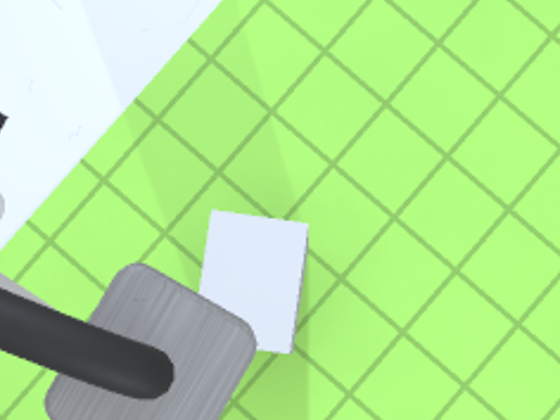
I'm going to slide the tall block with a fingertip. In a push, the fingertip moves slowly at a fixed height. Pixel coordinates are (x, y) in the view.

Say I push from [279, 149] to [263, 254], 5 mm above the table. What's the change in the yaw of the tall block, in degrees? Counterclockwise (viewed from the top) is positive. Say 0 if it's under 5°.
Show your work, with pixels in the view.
In the view, it goes mostly down.
The center of mass is at [255, 288]. Projected to the push's height, it's at [259, 292].
The push's line passes through the center of mass.
Pushing down, through the center of mass, slides it with almost no turn.
Answer: 0
